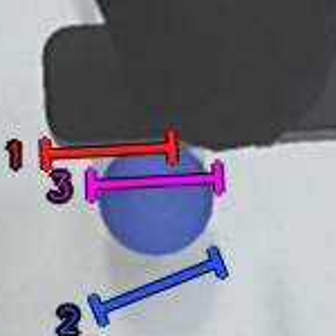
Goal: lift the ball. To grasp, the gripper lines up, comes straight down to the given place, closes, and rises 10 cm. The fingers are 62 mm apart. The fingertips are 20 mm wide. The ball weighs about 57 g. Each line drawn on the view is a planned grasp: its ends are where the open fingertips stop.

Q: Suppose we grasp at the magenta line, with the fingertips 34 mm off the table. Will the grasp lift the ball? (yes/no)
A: yes
